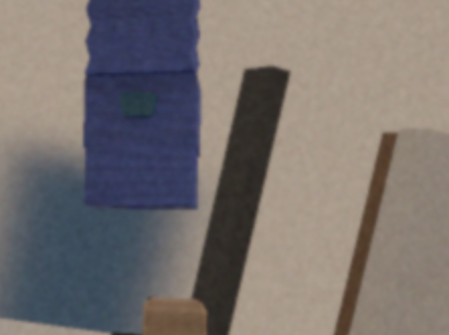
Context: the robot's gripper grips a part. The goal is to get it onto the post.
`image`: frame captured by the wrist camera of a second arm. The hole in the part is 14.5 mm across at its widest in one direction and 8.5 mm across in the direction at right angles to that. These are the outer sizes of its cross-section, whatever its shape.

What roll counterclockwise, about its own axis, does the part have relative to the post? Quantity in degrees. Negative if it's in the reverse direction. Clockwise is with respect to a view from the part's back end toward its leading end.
-8
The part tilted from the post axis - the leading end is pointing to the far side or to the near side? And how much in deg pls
Near side, 7°
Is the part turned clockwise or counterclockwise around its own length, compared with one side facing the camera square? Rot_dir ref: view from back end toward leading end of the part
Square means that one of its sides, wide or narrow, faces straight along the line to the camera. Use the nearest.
Clockwise
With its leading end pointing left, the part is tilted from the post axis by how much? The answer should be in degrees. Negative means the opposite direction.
-1
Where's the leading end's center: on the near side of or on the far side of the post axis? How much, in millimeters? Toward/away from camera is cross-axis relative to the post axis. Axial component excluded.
Unclear from this view: probably between 12.0 mm to the near side and 1.0 mm to the near side. A closer look or another angle would help.
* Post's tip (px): (174, 300)
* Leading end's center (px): (142, 207)
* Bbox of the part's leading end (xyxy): [82, 204, 198, 210]
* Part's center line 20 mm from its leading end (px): (144, 120)
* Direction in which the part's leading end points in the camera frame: [-0.03, 1.00, -0.06]
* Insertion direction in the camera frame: [-0.03, 1.00, 0.06]
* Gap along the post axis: 21.9 mm
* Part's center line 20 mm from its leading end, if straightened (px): (145, 118)
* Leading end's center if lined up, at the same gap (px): (178, 207)
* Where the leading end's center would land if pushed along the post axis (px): (139, 303)
